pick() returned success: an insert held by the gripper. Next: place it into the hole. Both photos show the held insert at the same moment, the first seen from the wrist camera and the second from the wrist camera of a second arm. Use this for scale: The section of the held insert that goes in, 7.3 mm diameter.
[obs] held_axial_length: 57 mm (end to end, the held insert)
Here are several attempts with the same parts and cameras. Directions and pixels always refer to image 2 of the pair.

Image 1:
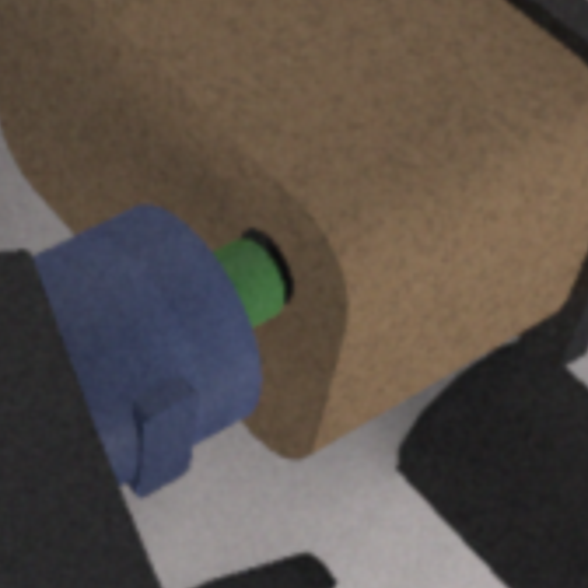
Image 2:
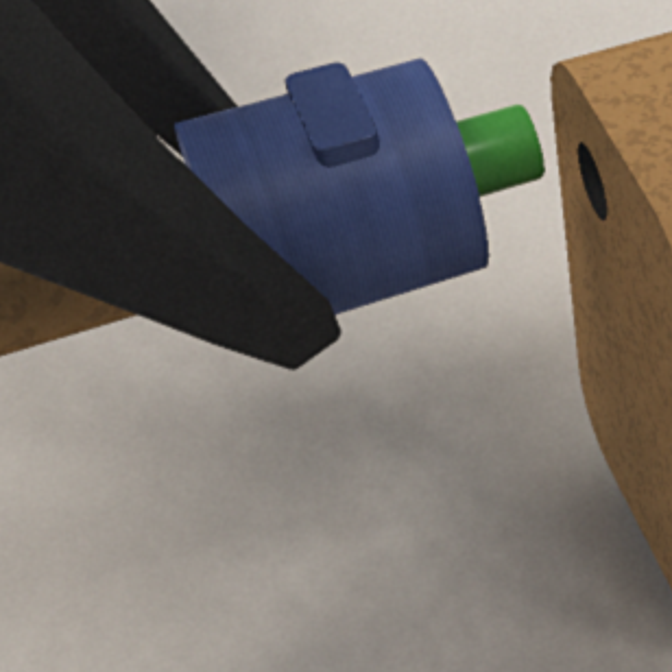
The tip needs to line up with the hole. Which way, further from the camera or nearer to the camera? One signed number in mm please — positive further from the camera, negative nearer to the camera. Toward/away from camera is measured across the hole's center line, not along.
-1

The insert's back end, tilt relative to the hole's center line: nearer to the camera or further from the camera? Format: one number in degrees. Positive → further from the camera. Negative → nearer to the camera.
0.5

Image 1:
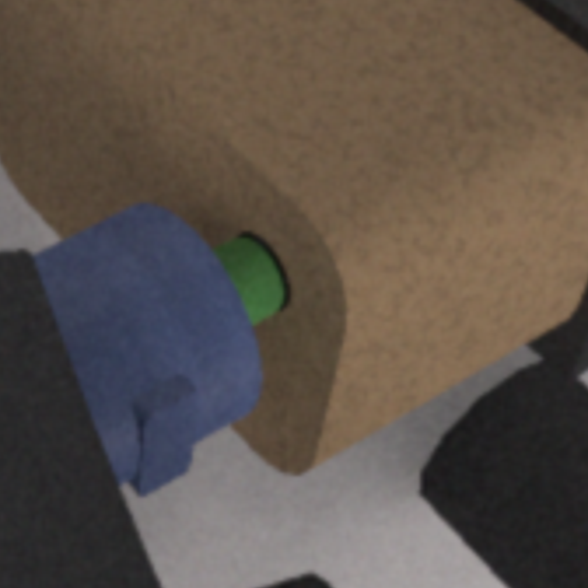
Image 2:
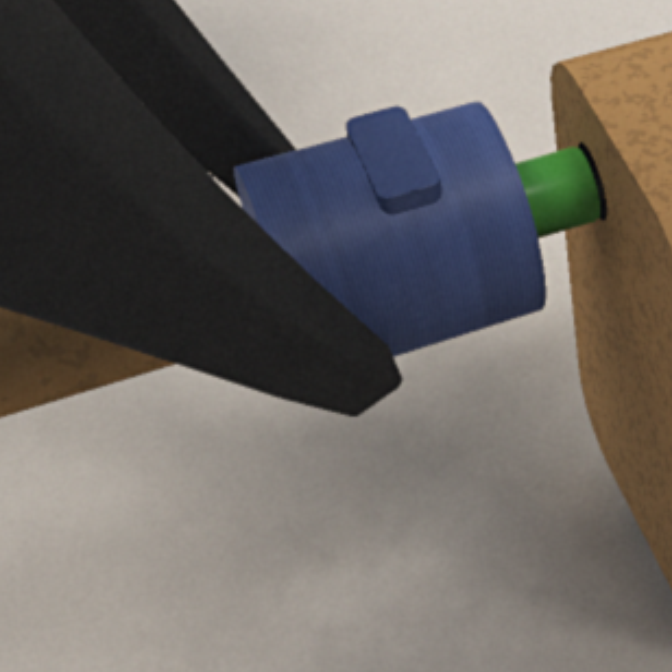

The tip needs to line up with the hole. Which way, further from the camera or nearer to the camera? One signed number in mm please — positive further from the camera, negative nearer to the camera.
0

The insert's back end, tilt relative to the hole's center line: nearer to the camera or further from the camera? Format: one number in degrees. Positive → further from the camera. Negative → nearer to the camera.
0.0

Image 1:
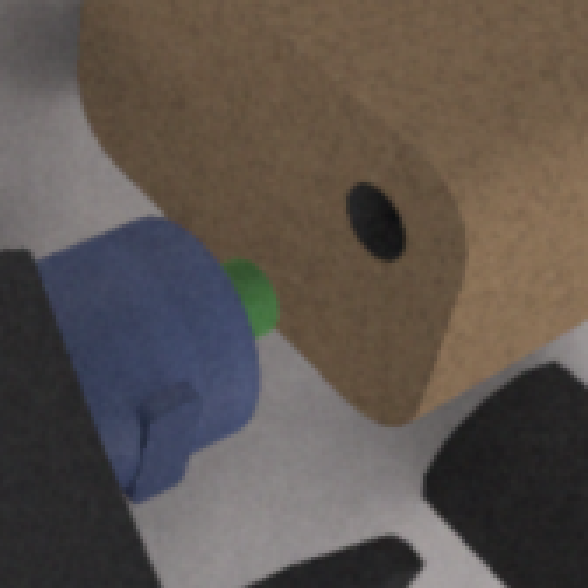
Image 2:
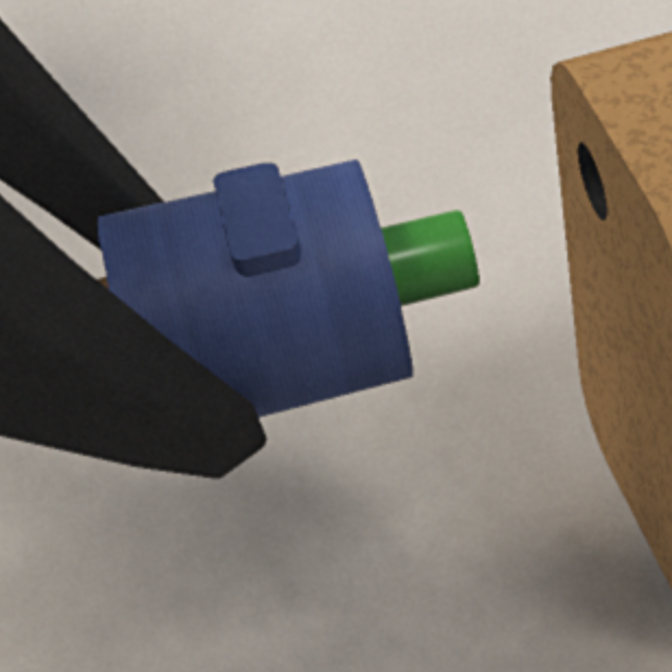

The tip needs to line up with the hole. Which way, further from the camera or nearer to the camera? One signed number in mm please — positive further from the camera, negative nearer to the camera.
1

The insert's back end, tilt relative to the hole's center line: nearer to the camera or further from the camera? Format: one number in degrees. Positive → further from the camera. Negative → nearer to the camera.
3.2

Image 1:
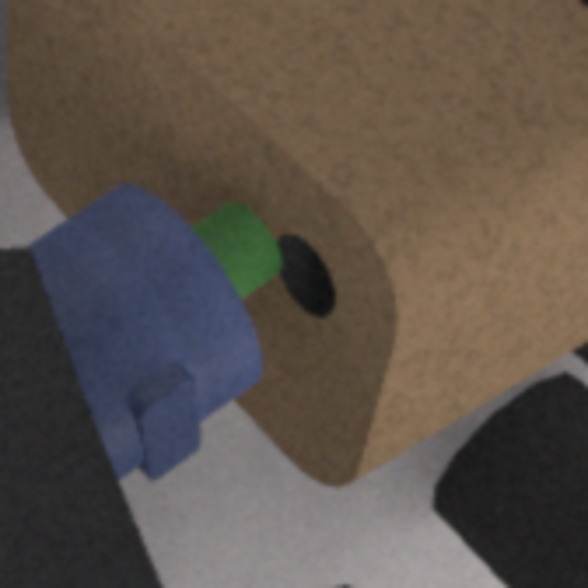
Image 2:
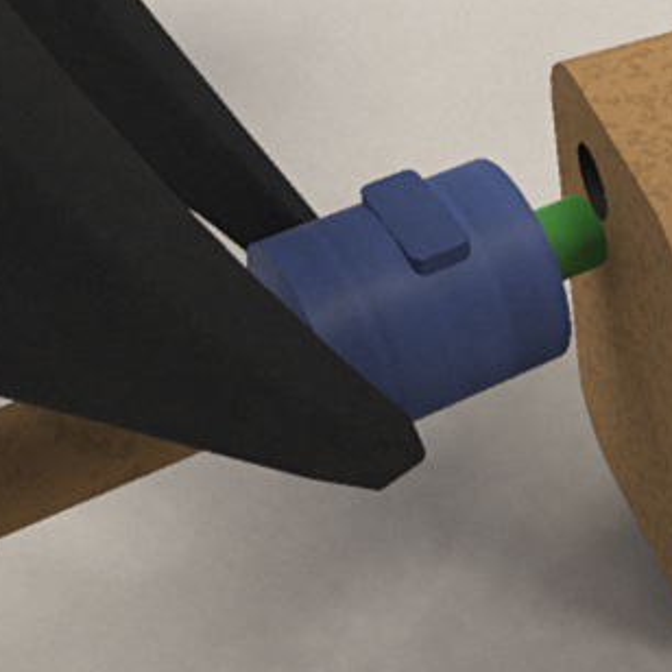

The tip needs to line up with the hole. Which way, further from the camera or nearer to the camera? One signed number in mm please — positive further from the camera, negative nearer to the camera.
-4

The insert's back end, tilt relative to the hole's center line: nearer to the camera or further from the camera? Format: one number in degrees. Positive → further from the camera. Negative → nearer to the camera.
-8.1
